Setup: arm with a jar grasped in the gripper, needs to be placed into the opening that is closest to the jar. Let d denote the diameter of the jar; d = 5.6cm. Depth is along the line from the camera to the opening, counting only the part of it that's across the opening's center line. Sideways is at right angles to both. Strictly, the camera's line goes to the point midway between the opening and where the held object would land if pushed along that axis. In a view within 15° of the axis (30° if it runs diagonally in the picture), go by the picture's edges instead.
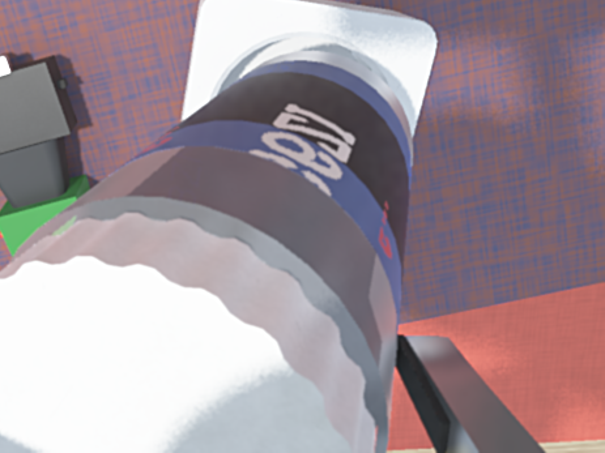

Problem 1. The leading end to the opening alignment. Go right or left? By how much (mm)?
left, 0.1 mm

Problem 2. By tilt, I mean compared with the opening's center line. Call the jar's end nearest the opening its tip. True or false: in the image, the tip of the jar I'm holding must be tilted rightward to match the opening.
False

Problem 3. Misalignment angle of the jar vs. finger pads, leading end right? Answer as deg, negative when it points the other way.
19

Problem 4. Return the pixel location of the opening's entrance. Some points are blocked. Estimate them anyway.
[299, 126]

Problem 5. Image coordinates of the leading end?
[311, 145]

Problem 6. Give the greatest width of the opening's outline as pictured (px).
180 px

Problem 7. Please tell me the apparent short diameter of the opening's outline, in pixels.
168 px

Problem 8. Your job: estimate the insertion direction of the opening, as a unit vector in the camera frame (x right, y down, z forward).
[0.00, -0.29, 0.96]

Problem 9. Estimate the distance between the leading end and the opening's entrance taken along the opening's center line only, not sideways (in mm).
20.5 mm

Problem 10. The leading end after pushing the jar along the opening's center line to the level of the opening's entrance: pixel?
[300, 126]

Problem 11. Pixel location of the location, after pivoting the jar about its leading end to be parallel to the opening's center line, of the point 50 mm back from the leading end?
[351, 215]

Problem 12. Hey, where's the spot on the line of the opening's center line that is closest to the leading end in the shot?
[311, 146]
